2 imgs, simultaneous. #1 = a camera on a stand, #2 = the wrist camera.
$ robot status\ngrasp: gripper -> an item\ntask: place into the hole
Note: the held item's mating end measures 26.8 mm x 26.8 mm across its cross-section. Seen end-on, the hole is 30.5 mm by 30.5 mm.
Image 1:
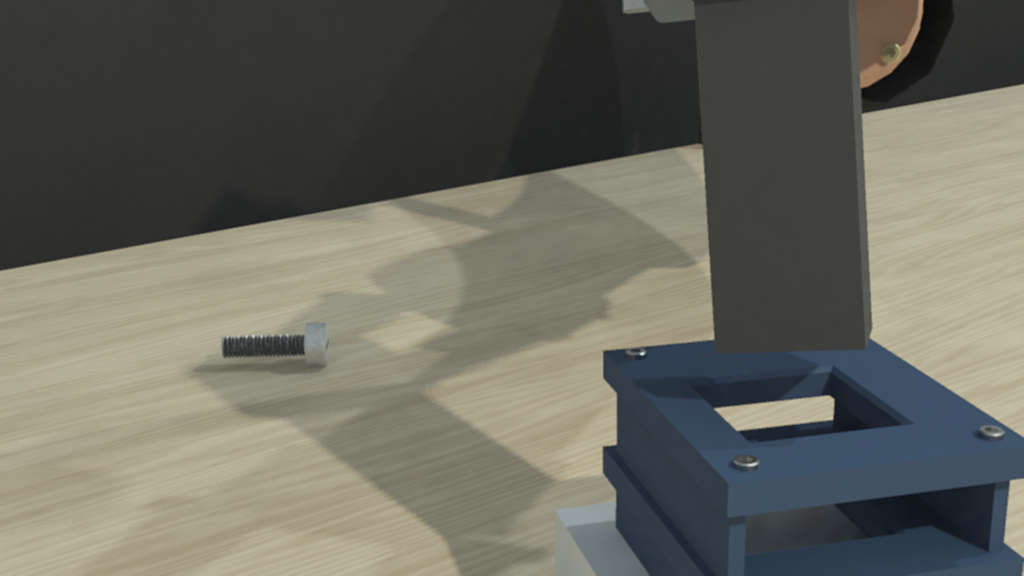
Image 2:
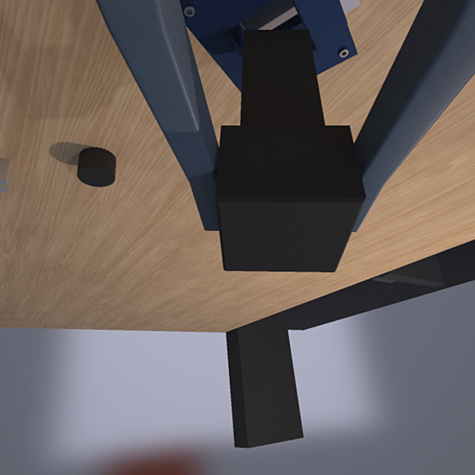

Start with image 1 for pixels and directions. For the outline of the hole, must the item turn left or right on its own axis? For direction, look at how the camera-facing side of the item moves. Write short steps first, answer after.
Across its leading end, its midline runs from (725, 342) to (869, 338)
Matched to the hole, that would run from (730, 348) to (860, 333)
So it's rolled about 31° left
=> Right
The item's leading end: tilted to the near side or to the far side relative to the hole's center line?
Near side
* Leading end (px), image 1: (796, 340)
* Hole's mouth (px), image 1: (794, 401)
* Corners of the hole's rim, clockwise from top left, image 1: (691, 382), (830, 367), (906, 422), (753, 440)
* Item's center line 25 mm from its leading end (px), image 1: (789, 209)
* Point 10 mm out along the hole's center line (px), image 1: (797, 352)
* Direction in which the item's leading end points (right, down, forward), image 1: [0.07, 0.99, 0.09]
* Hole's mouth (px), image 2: (271, 41)
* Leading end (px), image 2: (274, 61)
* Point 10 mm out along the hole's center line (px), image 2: (273, 57)
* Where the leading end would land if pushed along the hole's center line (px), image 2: (270, 42)
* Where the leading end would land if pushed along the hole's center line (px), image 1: (793, 401)
